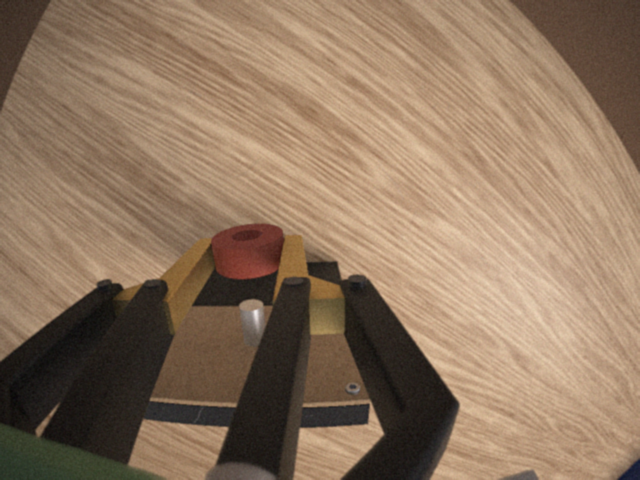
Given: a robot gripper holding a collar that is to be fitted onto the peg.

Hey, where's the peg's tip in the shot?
[251, 305]

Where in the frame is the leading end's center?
[250, 262]

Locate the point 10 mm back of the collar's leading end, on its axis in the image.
[247, 237]

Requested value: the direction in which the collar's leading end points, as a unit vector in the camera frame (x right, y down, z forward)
[0.06, 0.93, 0.36]

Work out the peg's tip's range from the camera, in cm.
14.6 cm

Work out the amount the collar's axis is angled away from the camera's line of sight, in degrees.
66.4°

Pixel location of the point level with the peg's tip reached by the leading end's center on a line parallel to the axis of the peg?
[256, 315]

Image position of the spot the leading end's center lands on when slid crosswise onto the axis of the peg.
[245, 254]

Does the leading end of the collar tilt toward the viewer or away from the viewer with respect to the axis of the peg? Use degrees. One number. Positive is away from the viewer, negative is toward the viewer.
+2.3

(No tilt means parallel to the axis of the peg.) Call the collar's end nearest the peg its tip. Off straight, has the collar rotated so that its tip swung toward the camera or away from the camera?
Away from the camera

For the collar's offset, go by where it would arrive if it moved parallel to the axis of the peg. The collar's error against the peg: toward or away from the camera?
Toward

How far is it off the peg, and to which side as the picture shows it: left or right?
1.8 mm to the right

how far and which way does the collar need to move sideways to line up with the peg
1.8 mm left

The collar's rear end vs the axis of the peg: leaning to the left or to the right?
left

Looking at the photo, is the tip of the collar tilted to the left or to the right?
To the right.
